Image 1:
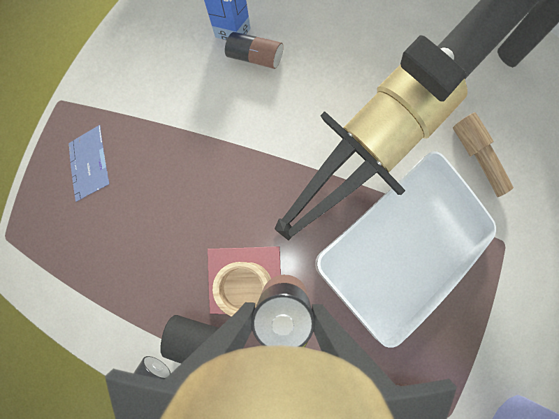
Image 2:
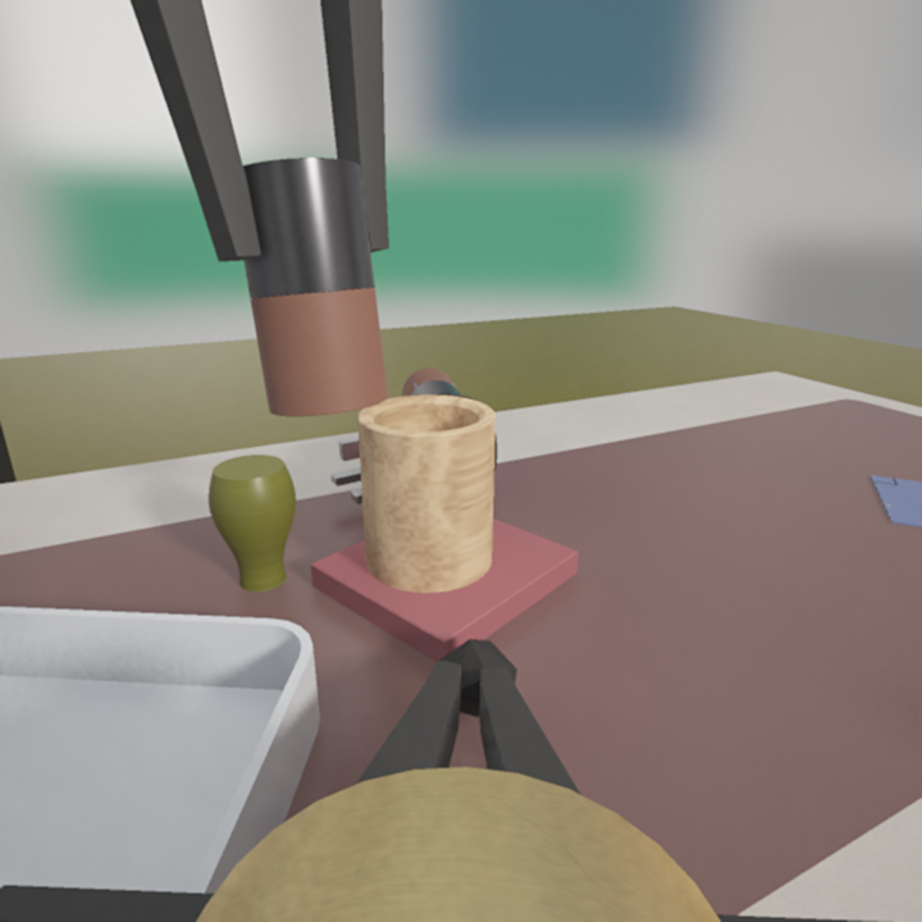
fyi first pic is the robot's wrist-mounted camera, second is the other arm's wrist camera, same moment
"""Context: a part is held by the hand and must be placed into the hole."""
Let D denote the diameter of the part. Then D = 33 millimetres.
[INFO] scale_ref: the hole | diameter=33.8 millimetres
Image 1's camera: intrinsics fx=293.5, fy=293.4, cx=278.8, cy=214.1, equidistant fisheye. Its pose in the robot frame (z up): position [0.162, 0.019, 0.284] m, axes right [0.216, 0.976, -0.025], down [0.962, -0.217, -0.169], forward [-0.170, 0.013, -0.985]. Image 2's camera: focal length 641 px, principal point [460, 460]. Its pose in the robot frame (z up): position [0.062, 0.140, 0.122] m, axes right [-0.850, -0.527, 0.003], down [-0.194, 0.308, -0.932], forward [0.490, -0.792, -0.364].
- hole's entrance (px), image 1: [240, 290]
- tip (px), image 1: [284, 296]
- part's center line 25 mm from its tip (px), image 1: [284, 306]
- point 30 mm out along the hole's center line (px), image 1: [233, 294]
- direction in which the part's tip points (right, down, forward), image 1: [0.03, 0.04, 1.00]
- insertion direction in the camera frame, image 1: [0.02, 0.17, 0.99]
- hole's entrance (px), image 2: [426, 413]
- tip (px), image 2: [329, 404]
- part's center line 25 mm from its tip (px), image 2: [316, 313]
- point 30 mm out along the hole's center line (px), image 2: [425, 317]
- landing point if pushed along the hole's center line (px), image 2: [332, 435]
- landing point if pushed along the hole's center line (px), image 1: [284, 295]
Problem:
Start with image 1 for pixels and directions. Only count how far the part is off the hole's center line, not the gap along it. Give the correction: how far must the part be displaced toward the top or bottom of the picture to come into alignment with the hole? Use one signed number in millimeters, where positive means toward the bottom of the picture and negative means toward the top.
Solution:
-3.4 mm
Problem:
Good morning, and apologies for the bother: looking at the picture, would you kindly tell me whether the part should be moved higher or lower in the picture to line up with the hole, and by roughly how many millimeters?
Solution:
Higher, by 3.4 mm
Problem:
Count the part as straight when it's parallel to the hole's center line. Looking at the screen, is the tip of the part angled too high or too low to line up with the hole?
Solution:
Too high
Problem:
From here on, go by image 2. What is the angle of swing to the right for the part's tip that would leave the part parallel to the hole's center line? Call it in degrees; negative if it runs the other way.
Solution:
-4.4
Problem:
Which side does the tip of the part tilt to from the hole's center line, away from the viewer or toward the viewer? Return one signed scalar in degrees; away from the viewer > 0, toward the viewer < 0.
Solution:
-6.3
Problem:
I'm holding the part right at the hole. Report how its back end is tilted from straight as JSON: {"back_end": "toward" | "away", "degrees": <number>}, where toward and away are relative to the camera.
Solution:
{"back_end": "away", "degrees": 6.3}
